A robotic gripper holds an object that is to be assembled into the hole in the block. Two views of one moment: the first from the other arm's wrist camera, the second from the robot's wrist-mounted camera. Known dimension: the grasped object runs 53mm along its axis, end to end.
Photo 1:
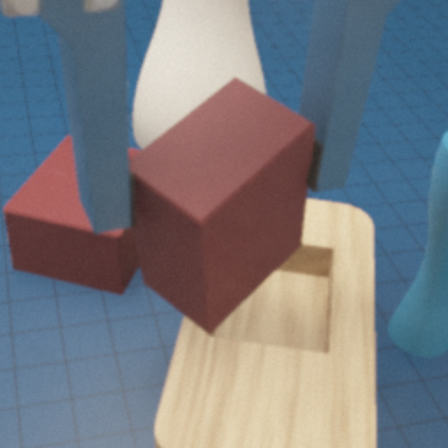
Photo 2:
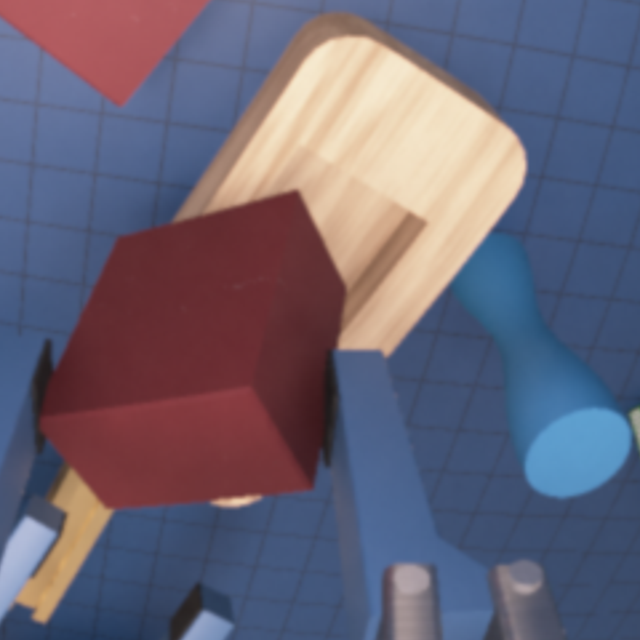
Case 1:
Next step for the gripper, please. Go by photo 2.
Swing the object's rear end 12° right and 12° to the near side, pivoting on its leading end. Twist it 34° counterclockwise, as seen from its rear end. Shift the object 14.8 mm right and 8.4 mm to the far side. Then guide it straight in.
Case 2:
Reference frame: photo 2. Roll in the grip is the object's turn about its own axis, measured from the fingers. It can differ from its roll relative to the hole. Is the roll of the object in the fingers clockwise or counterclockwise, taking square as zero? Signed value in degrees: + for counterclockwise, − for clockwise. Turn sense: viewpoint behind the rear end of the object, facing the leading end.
27
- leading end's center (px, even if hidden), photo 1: [224, 265]
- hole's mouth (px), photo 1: [277, 289]
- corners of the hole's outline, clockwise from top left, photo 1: [232, 234], [334, 248], [329, 354], [210, 336]
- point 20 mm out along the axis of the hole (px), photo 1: [284, 238]
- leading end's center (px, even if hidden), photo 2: [231, 260]
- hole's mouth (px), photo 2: [301, 271]
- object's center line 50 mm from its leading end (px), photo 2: [173, 446]
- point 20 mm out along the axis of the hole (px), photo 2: [308, 319]
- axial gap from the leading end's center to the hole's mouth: 8.3 mm
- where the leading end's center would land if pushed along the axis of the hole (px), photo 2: [232, 243]
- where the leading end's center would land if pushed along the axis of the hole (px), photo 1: [222, 285]
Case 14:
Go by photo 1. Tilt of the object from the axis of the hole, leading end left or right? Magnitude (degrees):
right, 3°
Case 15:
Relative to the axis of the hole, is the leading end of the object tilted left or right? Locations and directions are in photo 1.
right
